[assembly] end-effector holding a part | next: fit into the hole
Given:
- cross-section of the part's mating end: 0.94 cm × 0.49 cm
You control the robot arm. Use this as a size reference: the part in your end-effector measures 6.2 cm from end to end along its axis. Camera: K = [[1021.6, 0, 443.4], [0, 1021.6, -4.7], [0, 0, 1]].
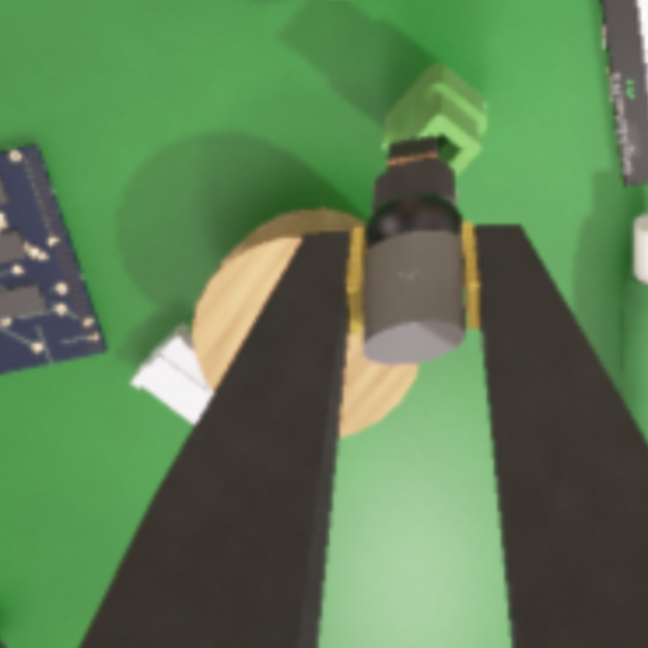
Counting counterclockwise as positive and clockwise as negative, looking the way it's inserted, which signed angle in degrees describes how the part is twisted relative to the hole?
-38°

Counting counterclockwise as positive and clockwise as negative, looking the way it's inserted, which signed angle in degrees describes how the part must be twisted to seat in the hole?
38°

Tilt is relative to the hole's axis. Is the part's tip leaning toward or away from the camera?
It's leaning toward the camera.

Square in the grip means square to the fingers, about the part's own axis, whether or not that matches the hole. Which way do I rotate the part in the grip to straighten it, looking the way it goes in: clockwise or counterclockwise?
clockwise

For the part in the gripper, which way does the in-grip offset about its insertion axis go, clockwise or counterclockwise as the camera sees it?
counterclockwise

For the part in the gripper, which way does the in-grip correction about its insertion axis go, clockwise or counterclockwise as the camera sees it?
clockwise

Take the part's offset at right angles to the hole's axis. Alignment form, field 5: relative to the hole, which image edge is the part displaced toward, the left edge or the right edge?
Left edge

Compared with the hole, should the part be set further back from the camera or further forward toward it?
Further back

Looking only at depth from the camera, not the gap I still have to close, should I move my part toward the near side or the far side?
Toward the far side.
